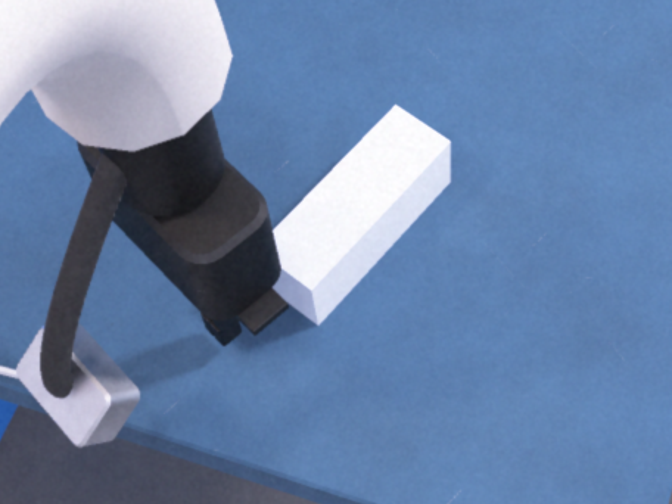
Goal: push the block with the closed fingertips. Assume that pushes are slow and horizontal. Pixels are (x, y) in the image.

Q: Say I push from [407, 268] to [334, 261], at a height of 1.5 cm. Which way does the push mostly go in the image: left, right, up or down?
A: left

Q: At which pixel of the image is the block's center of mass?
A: [357, 213]

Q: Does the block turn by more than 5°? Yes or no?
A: Yes
